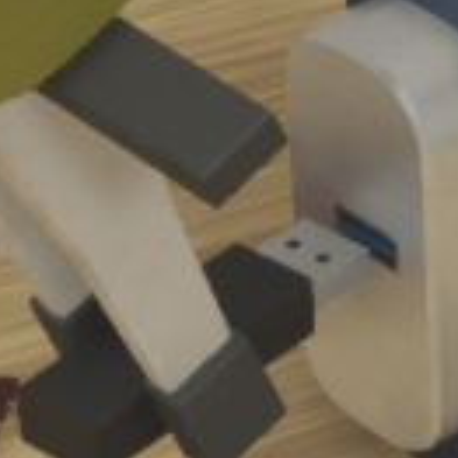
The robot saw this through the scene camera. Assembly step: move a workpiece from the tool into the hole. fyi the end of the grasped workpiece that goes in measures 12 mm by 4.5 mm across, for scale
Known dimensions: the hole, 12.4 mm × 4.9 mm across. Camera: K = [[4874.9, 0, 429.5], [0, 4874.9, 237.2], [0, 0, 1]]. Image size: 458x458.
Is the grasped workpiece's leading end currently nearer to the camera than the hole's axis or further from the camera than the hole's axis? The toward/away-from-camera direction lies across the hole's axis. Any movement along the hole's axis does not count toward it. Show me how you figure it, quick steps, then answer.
Tip at (337, 245), hole at (366, 238)
Gap along the axis ≈ 2.9 mm
Pushed straight in, it lands at (353, 237)
Its miss has a component of 11.3 px further from the camera
Scale that way ≈ 3.81 px/mm
Offset = 11.3 / 3.81 = 3.0 mm
Answer: Further
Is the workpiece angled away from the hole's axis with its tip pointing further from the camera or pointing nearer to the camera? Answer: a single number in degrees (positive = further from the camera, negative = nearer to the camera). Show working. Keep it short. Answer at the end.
If it were straight, the workpiece would be seen about 59° from end-on
It's seen about 54° from end-on
Its back end leans 59 - 54 = 5° nearer to the camera, so its tip points further from the camera
Answer: 5
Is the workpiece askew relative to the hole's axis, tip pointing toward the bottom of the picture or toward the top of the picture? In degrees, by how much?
Up, 5°
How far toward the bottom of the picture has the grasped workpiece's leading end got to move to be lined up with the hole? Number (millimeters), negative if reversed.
1.0
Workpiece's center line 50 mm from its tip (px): (76, 421)
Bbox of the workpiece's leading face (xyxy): [303, 216, 371, 275]
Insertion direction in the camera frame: [0.75, -0.40, 0.52]
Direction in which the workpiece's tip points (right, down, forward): [0.66, -0.45, 0.60]
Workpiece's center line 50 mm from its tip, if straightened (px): (41, 399)
